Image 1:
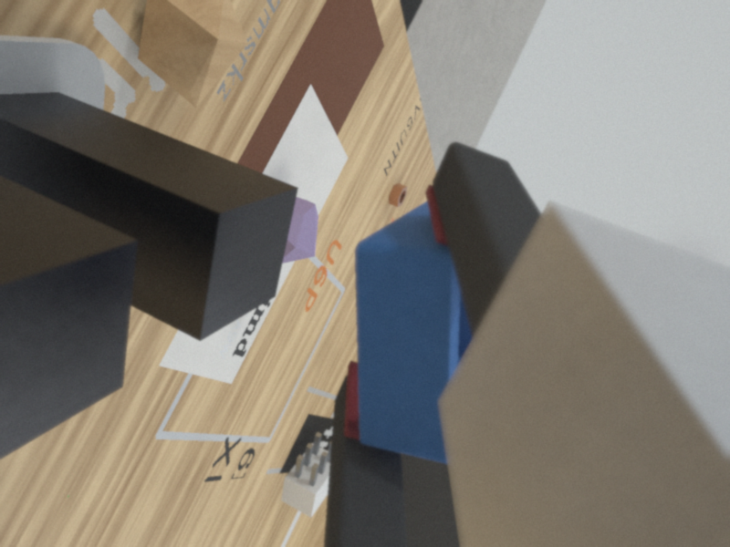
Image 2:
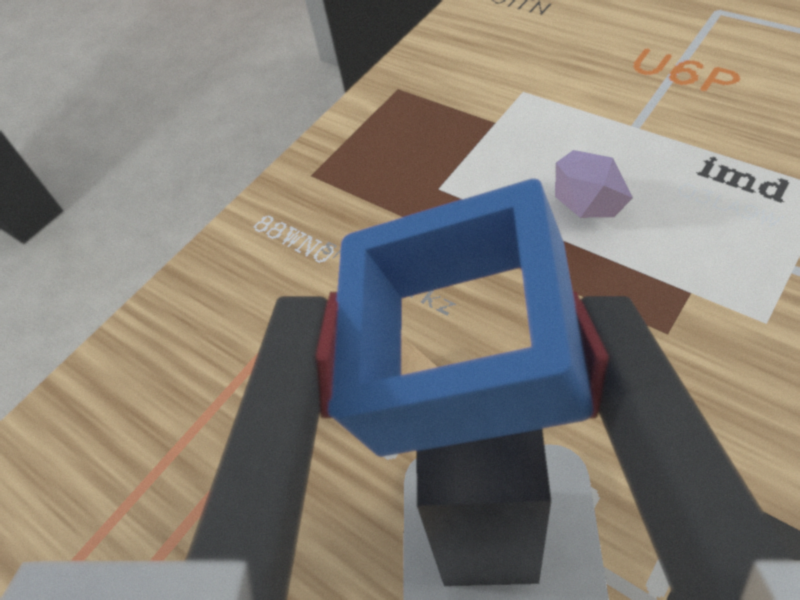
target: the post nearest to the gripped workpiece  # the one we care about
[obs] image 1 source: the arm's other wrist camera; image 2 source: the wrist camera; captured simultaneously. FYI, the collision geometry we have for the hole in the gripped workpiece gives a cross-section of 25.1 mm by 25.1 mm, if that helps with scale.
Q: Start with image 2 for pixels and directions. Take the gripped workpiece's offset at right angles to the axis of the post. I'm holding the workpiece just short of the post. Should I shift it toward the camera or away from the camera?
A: I should shift it toward the camera.
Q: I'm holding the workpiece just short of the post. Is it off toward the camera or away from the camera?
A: It's off away from the camera.
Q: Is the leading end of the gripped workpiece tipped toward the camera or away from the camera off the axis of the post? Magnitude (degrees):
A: toward, 1.0°
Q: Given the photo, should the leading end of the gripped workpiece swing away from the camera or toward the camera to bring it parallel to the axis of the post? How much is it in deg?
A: away, 1.0°
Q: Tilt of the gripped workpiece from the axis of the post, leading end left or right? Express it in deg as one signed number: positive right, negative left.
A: 16.5
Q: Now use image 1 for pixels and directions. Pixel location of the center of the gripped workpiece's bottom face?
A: x=396, y=312
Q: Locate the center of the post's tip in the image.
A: x=251, y=260
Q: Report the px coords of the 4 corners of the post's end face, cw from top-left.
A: x=220, y=213, x=298, y=187, x=275, y=296, x=200, y=341
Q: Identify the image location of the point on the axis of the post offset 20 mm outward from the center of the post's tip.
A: x=345, y=303
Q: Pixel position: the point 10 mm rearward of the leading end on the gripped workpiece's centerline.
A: x=450, y=320
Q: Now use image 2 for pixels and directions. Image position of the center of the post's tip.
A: x=479, y=440
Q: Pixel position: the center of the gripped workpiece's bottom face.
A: x=471, y=342
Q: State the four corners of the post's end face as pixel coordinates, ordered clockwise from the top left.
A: x=415, y=387, x=536, y=380, x=551, y=500, x=416, y=505
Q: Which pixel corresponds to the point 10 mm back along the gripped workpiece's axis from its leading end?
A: x=450, y=309
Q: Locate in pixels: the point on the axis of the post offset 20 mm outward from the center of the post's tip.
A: x=474, y=391
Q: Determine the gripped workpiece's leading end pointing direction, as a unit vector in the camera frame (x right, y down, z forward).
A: [0.40, 0.54, 0.74]
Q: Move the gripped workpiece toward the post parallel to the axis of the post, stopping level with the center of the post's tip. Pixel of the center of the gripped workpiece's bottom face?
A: x=478, y=417
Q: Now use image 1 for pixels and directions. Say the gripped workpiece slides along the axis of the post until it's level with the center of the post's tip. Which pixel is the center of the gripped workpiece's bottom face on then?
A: x=265, y=254
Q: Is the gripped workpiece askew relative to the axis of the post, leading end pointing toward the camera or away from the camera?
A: away
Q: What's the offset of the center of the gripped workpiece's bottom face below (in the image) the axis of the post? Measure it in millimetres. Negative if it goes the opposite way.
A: -2.2
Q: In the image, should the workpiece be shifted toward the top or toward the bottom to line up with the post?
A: Toward the bottom
